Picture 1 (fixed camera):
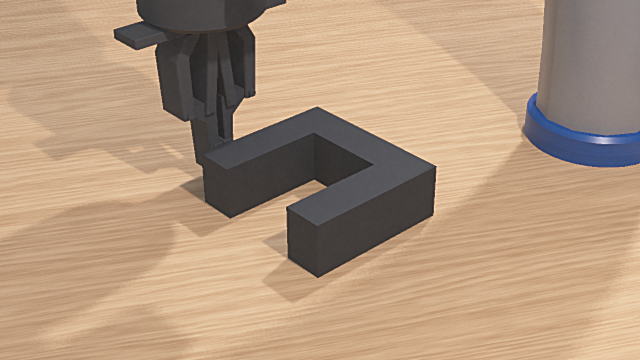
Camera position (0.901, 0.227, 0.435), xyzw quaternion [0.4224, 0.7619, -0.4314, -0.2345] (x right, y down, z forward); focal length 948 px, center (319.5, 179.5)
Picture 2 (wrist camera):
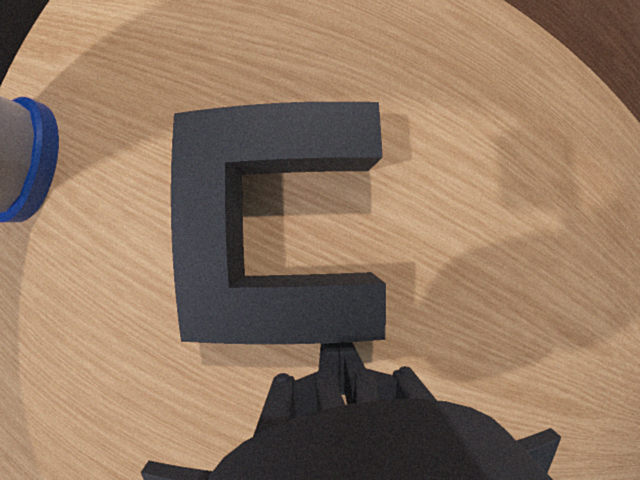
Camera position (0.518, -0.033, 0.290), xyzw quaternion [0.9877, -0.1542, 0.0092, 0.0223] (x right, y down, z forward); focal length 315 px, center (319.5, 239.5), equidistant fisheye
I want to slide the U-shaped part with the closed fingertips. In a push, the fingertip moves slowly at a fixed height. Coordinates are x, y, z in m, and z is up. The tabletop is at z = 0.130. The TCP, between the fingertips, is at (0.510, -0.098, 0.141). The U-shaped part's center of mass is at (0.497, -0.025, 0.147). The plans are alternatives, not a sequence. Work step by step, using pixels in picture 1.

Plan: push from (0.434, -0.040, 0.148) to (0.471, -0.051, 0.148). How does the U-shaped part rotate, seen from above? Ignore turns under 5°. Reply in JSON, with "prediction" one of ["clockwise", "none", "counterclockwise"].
Center of mass: (326, 180)
Path: (358, 128) to (313, 148)
Looking along the push, its line passes 0.033 m right of the center of mass.
Pushing on the right turns it counterclockwise.
Answer: {"prediction": "counterclockwise"}

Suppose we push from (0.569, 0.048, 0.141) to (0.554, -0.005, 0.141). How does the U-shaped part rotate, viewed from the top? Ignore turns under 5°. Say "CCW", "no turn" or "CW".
Center of mass: (326, 180)
Path: (373, 292) to (302, 245)
Looking along the push, its line passes 0.049 m left of the center of mass.
Pushing on the left turns it clockwise.
Answer: CW

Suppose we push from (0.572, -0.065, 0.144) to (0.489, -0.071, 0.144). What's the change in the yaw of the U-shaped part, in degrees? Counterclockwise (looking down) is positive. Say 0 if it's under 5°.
Center of mass: (326, 180)
Path: (191, 223) to (270, 156)
Looking along the push, its line passes 0.046 m left of the center of mass.
Pushing on the left turns it clockwise.
Answer: -36

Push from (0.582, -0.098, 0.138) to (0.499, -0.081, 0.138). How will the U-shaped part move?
Center of mass: (326, 180)
Path: (136, 224) to (247, 168)
Looking along the push, its line passes 0.055 m left of the center of mass.
Pushing on the left turns it clockwise.
Answer: It slides, and turns clockwise by about 25° (seen from above).

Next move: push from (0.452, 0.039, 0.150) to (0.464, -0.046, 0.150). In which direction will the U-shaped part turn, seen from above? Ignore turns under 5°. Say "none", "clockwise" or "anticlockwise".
Center of mass: (326, 180)
Path: (458, 170) to (326, 143)
Looking along the push, its line passes 0.036 m right of the center of mass.
Pushing on the right turns it counterclockwise.
Answer: anticlockwise
